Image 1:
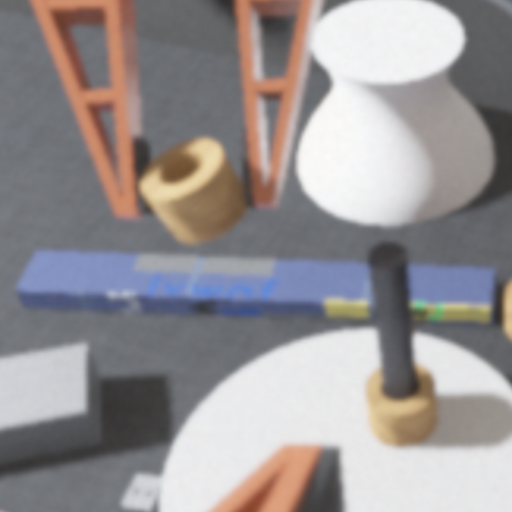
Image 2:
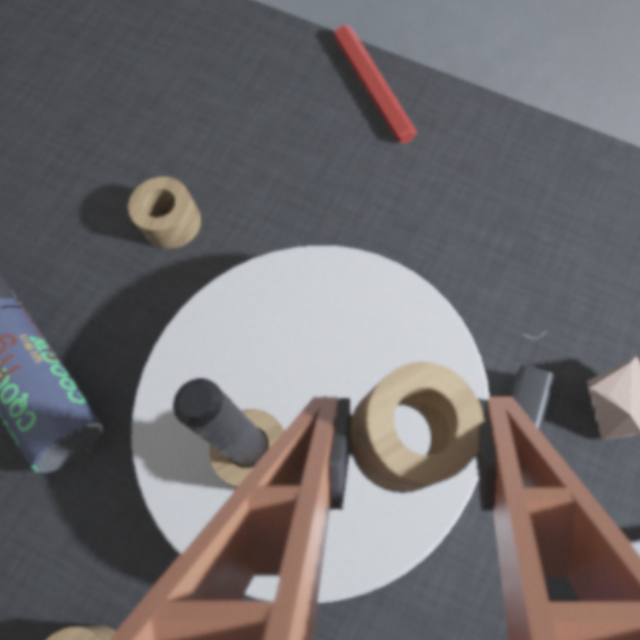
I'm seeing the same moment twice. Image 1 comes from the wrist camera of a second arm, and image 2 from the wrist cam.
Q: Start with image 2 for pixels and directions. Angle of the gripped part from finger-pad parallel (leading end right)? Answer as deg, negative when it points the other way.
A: -17
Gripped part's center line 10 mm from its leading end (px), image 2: (417, 426)
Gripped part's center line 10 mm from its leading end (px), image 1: (191, 183)
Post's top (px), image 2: (195, 400)
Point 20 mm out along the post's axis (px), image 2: (164, 373)
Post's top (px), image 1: (387, 250)
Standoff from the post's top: 9.3 mm
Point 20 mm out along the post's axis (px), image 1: (381, 189)
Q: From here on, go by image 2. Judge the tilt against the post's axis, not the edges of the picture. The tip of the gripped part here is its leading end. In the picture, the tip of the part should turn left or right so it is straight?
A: right
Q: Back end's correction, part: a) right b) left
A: b
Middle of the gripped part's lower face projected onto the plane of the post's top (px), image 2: (401, 445)
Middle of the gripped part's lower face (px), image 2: (400, 436)
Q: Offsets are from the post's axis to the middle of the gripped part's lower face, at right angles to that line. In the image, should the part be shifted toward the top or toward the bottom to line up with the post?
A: Toward the top
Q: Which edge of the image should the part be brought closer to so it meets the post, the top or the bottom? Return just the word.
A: top
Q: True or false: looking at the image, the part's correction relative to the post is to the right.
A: False
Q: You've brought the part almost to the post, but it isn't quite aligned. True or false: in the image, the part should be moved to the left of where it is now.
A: True
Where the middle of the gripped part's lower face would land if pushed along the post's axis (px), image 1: (218, 241)
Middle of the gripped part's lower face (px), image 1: (211, 213)
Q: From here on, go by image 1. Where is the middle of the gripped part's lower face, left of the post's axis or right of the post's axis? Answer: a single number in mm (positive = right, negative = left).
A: -38.6
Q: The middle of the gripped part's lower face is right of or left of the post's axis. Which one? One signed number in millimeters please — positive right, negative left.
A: -38.6
